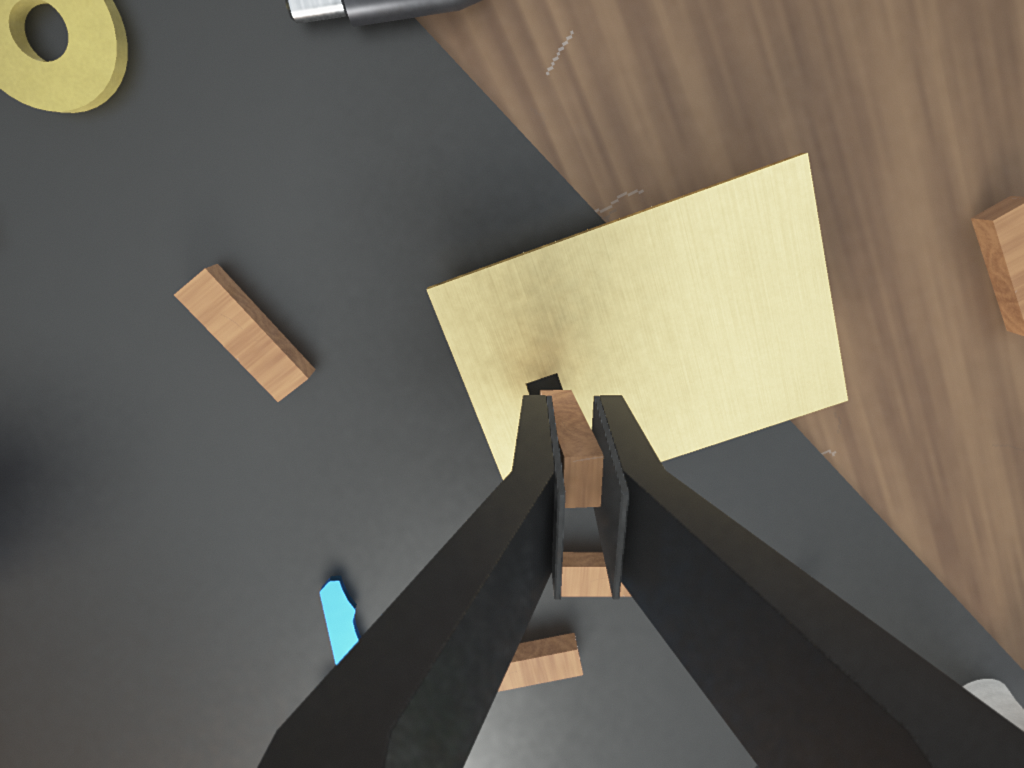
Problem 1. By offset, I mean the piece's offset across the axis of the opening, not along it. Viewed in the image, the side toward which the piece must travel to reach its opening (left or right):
Left
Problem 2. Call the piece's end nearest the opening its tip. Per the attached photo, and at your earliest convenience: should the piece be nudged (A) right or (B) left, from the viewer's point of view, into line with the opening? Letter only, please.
B
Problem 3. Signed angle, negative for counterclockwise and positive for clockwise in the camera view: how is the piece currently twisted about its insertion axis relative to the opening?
19°
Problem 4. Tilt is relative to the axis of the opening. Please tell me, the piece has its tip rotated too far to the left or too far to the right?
Too far to the left.
